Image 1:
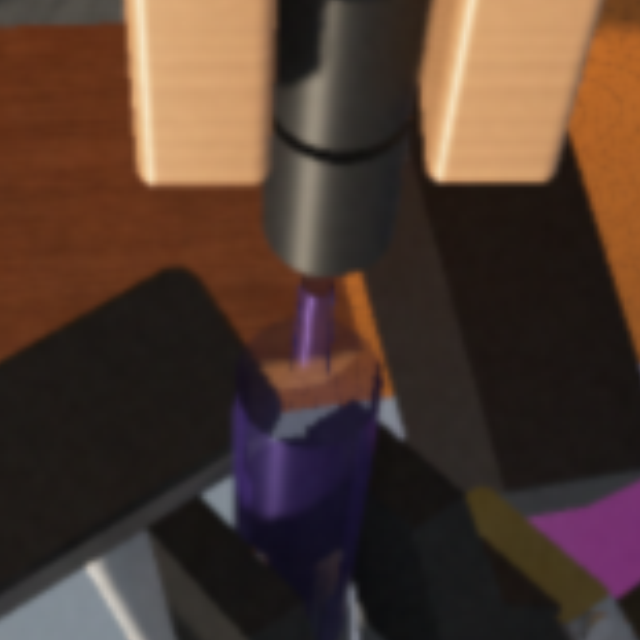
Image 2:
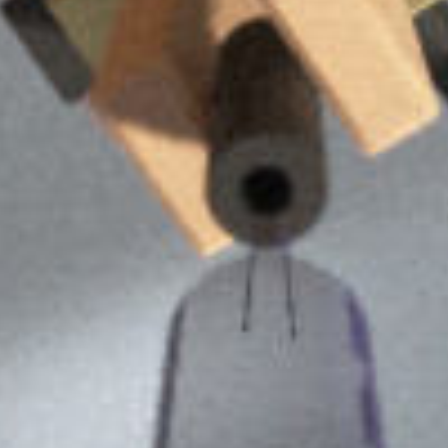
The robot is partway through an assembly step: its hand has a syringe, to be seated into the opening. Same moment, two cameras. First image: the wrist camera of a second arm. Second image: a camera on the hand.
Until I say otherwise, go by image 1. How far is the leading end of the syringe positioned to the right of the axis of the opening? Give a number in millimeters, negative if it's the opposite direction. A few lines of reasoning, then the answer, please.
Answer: Leading end at (317, 283), opening at (328, 221)
Gap along the axis ≈ 10.9 mm
Pushed straight in, it lands at (323, 219)
Its miss has a component of 5.3 px left
Scale that way ≈ 11.55 px/mm
Offset = 5.3 / 11.55 = 0.5 mm
Answer: -0.5
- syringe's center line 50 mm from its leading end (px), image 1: (298, 500)
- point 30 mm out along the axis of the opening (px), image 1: (313, 380)
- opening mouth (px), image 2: (266, 191)
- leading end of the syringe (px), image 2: (268, 237)
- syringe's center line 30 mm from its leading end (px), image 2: (268, 428)
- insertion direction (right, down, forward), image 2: [0.00, -0.19, 0.98]
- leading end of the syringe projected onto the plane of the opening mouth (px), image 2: (268, 186)
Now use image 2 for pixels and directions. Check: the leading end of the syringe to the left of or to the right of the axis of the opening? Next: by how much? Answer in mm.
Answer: right, 0.2 mm
